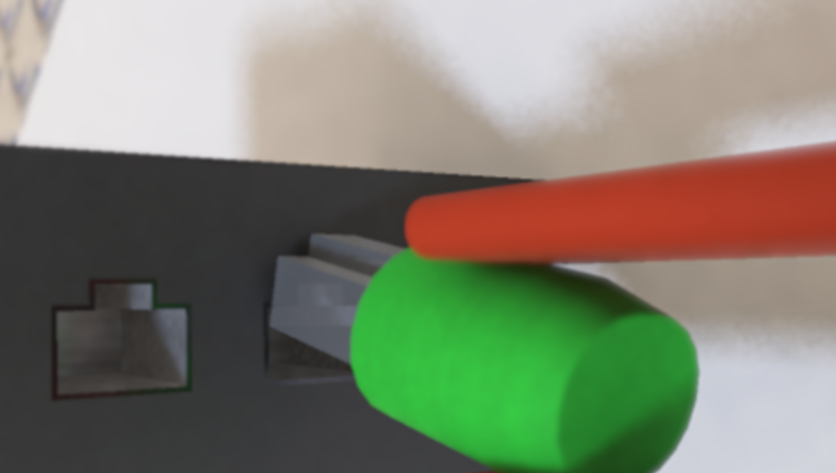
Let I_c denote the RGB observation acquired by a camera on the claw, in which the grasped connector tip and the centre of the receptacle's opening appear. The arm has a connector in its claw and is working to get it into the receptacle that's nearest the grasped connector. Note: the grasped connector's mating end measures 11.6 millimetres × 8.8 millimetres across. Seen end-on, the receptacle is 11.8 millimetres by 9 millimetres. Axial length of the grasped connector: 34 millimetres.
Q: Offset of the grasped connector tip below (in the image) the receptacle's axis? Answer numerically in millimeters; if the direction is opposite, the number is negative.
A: -5

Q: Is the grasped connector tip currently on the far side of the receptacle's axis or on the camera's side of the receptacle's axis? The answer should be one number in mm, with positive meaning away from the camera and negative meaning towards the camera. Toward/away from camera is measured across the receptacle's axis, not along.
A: 0
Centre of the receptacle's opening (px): (321, 341)
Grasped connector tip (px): (324, 291)
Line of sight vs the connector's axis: 36.3°
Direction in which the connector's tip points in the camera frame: [-0.45, -0.20, 0.87]

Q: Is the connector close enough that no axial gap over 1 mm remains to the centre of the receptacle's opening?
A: Yes
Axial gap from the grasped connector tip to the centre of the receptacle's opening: 1 mm
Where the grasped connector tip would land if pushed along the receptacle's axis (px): (319, 291)
